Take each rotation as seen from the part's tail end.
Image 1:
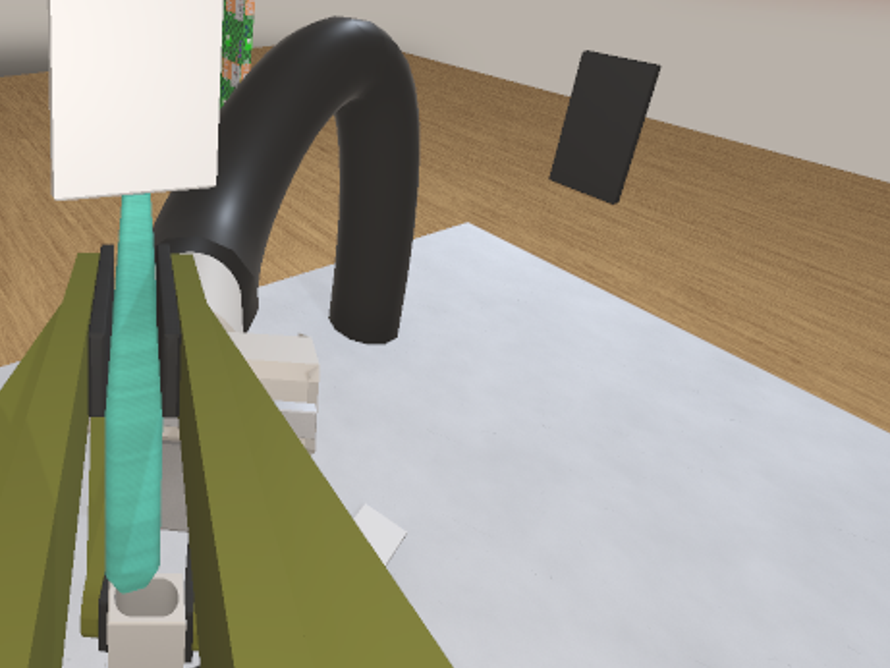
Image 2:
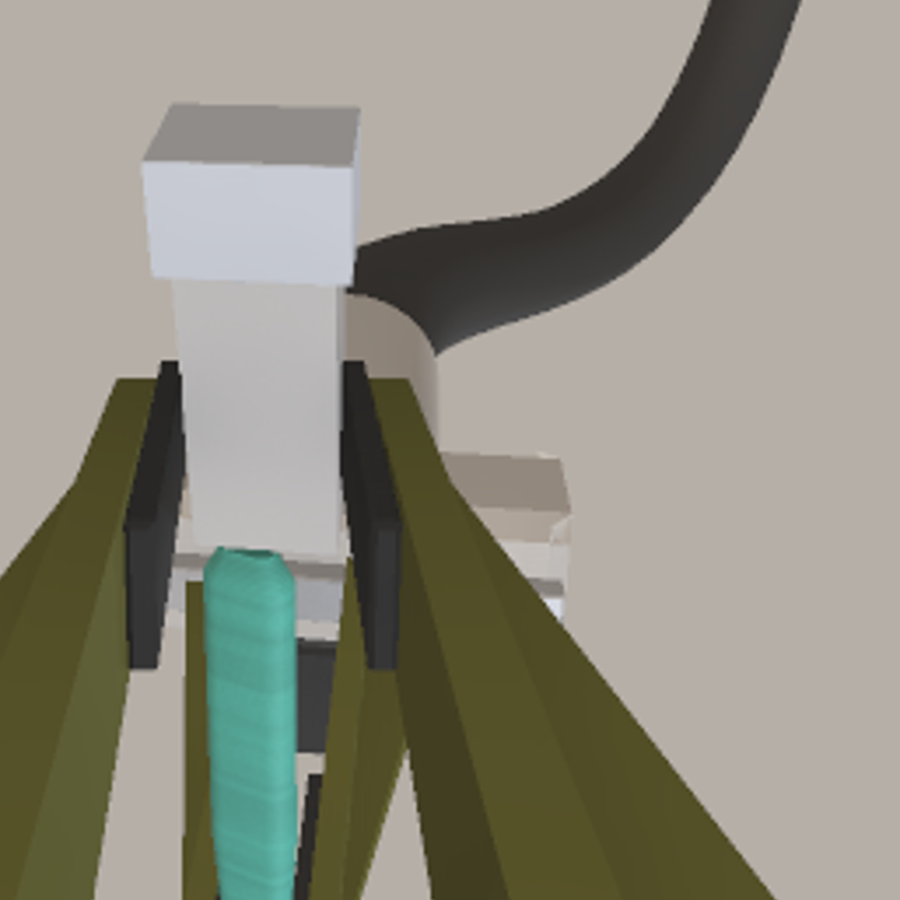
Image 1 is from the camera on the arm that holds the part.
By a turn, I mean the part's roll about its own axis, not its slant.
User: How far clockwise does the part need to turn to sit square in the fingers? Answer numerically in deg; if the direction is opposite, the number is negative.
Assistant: 18.0
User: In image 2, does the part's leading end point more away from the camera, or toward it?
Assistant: toward
